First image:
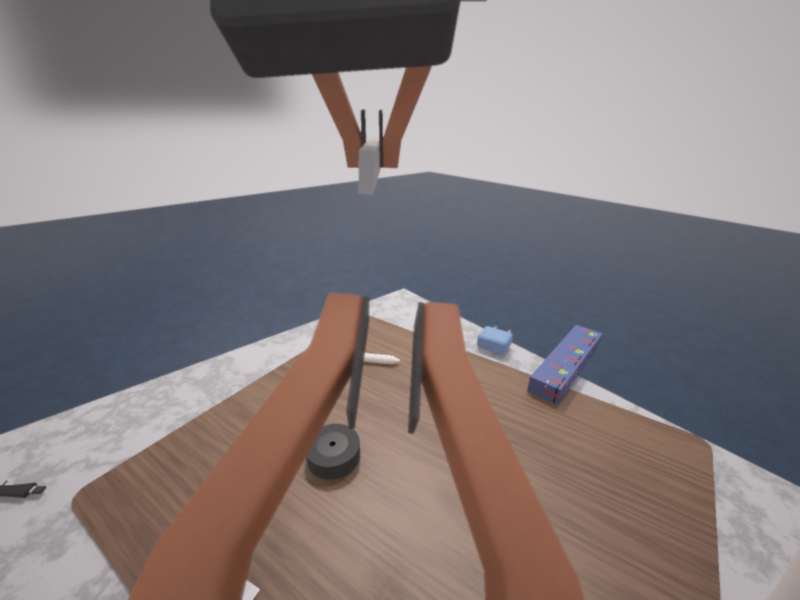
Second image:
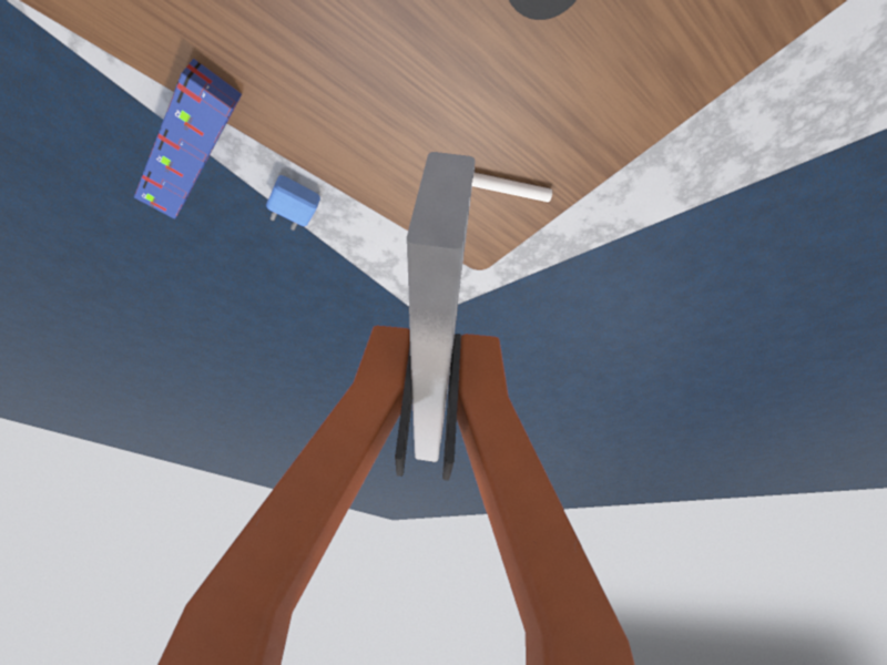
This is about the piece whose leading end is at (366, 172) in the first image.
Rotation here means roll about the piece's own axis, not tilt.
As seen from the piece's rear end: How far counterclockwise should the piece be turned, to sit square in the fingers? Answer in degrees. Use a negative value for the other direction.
-4

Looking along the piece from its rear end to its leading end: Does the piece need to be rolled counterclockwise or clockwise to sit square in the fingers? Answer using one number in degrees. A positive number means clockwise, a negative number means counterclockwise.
4

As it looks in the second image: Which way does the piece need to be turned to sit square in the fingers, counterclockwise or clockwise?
counterclockwise

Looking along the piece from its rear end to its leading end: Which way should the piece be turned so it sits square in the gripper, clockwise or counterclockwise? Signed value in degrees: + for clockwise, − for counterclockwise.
4
